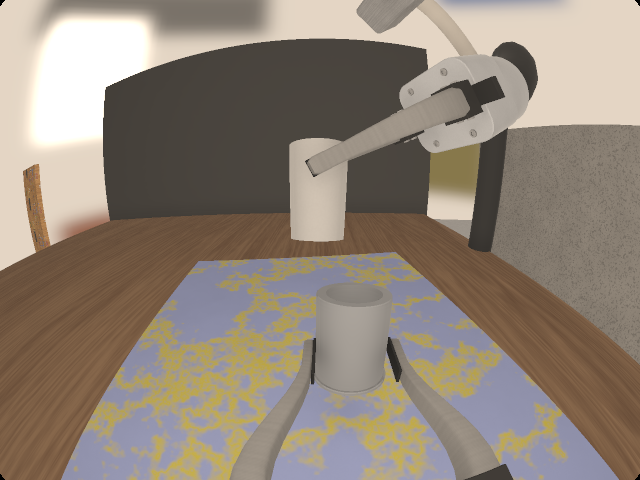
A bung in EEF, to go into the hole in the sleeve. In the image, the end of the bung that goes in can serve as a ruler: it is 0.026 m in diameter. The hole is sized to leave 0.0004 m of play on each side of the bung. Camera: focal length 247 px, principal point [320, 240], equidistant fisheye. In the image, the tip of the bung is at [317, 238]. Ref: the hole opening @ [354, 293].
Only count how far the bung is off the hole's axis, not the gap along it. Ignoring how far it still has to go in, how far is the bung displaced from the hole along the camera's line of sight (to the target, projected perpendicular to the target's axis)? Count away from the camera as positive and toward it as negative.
+4.1 mm
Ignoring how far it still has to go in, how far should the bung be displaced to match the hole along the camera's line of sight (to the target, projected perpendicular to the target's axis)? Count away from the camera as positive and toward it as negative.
-4.1 mm
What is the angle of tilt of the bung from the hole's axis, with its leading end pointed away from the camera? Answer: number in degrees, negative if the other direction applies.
0
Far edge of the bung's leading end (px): [319, 235]
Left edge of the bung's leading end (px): [291, 237]
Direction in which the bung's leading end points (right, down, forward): [-0.02, 0.99, 0.11]
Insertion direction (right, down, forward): [-0.02, 0.99, 0.11]
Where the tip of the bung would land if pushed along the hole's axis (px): [316, 289]
